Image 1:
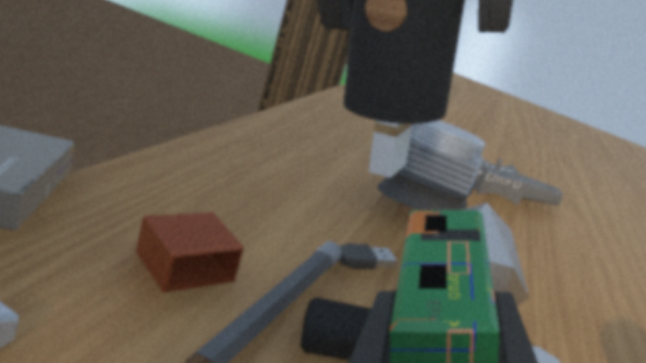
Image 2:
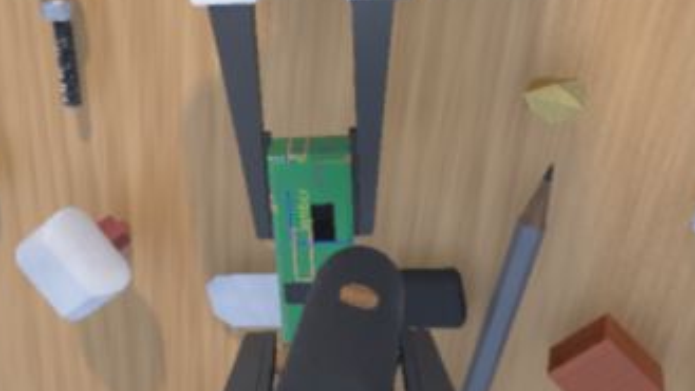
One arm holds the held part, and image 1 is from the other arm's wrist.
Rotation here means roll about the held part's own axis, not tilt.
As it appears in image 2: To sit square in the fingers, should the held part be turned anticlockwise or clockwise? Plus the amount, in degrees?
13° anticlockwise
